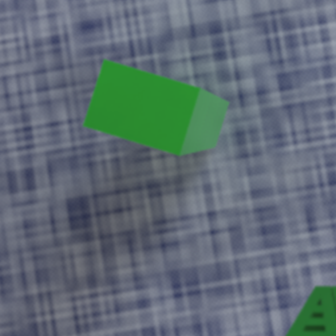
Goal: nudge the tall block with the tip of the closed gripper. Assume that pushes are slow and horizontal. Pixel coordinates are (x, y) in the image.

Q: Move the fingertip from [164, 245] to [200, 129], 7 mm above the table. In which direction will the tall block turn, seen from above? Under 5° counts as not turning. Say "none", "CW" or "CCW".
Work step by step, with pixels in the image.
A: In the image, it goes mostly up.
The center of mass is at [170, 111]. Projected to the push's height, it's at [187, 114].
The push's line passes right of the center of mass.
Pushing up, right of the center of mass, turns it counterclockwise.
Answer: CCW
